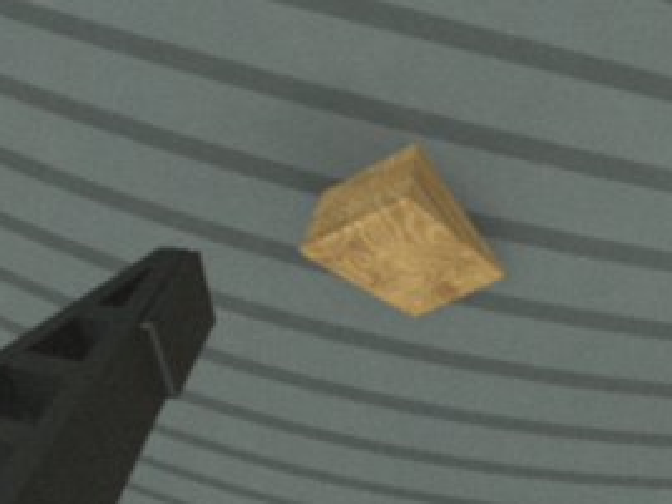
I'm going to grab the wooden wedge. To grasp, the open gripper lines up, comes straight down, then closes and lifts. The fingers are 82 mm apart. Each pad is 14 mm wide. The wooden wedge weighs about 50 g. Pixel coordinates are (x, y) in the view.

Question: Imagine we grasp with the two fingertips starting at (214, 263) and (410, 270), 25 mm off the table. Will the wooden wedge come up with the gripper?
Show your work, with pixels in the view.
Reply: Way in: a finger hits the wooden wedge at (410, 260).
Answer: No
